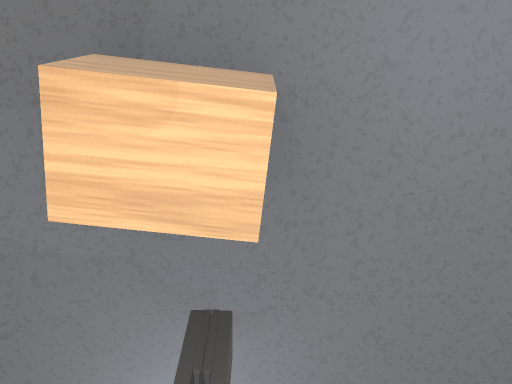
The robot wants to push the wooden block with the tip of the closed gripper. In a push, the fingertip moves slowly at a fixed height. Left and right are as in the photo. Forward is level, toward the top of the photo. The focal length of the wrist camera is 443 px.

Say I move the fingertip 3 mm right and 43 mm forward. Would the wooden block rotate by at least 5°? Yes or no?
Yes

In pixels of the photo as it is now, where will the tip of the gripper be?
(218, 177)

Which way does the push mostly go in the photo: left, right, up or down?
up

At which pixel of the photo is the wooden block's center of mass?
(169, 141)
